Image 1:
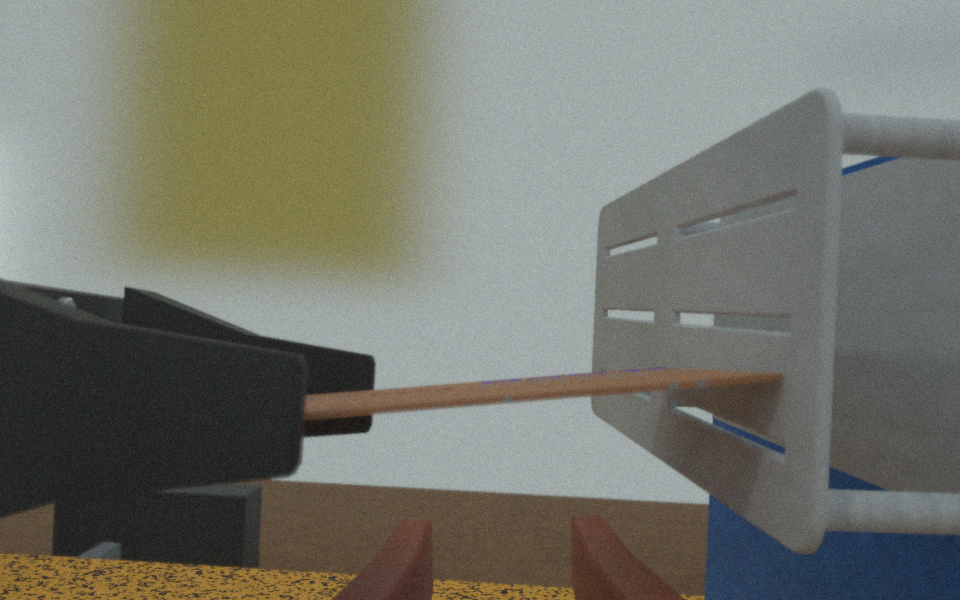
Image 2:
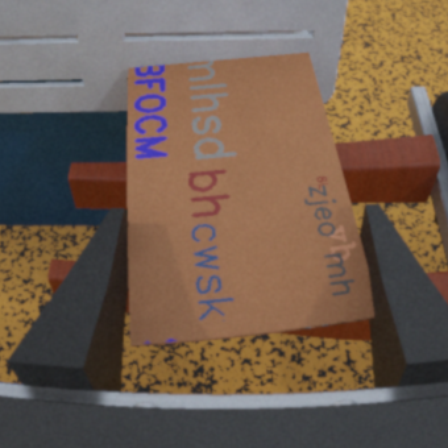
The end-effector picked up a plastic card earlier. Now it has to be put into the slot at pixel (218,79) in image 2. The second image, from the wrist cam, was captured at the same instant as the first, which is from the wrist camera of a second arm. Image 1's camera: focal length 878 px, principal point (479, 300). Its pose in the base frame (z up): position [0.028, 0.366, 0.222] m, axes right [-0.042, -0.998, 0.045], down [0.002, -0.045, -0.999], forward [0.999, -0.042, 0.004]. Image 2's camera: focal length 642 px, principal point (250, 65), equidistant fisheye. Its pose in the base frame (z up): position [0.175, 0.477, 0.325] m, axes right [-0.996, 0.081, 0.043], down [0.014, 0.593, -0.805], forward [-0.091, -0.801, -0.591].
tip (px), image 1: (710, 372)
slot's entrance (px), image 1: (714, 422)
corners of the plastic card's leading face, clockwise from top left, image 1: (662, 366), (778, 373), (779, 380), (663, 371)
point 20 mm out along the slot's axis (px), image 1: (590, 417)
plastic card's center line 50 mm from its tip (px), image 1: (396, 397)
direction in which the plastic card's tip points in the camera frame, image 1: [0.99, -0.07, 0.09]
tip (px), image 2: (219, 60)
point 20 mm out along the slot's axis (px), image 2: (222, 123)
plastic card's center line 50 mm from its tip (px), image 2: (237, 199)
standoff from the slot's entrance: 1 mm
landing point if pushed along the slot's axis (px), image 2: (218, 58)
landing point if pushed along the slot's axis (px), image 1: (716, 372)
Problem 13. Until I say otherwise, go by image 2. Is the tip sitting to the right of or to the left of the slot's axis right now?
right
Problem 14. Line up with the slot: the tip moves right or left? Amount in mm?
left, 1 mm
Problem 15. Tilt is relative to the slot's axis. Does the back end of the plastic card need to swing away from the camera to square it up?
No
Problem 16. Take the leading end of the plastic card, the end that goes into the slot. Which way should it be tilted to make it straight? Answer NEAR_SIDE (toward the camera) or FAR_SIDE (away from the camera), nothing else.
FAR_SIDE
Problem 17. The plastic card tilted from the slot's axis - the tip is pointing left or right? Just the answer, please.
left
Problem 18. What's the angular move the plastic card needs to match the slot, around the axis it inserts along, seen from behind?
3 degrees clockwise
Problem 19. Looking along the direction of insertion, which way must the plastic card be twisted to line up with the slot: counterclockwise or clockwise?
clockwise
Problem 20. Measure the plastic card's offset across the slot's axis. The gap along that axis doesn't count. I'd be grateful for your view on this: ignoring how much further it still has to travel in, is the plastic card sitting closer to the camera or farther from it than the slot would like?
closer
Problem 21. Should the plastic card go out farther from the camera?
Yes
